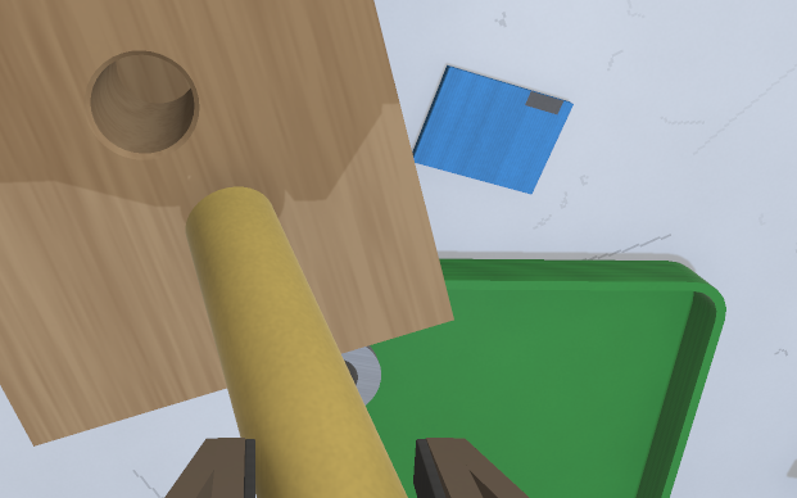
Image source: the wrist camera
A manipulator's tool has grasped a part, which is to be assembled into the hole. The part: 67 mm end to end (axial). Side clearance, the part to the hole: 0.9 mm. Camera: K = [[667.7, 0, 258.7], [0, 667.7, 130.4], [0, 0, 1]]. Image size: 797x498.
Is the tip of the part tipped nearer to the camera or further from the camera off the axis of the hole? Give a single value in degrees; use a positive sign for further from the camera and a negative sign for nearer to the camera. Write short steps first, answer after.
Tip at (229, 221)
30 mm back along its center line: (279, 357)
If it were straight, that would be at (234, 324)
The difference has a component of 35.4 px further from the camera
At about 6.44 px/mm, that's 35.4 / 6.44 = 5.5 mm
Its back end leans asin(5.5 / 30) = 11° that way, so its tip points nearer to the camera
So: -11

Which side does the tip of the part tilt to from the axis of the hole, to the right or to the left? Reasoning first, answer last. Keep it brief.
Tip at (229, 221)
30 mm back along its center line: (279, 357)
If it were straight, that would be at (234, 324)
The difference has a component of 51.3 px to the right
At about 7.48 px/mm, that's 51.3 / 7.48 = 6.9 mm
Its back end leans asin(6.9 / 30) = 13° that way, so its tip points to the left
So: left

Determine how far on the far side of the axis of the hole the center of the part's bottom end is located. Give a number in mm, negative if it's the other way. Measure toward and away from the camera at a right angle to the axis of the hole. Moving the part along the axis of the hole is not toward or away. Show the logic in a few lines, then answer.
Tip at (229, 221), hole at (142, 106)
Gap along the axis ≈ 4.1 mm
Pushed straight in, it lands at (229, 211)
Its miss has a component of 94.7 px further from the camera
Scale that way ≈ 5.4 px/mm
Offset = 94.7 / 5.4 = 17.5 mm
So: 17.5
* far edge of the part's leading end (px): (222, 253)
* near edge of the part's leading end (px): (236, 187)
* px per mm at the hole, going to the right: 6.0
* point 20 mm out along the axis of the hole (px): (127, 147)
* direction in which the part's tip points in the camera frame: [-0.26, -0.50, 0.82]
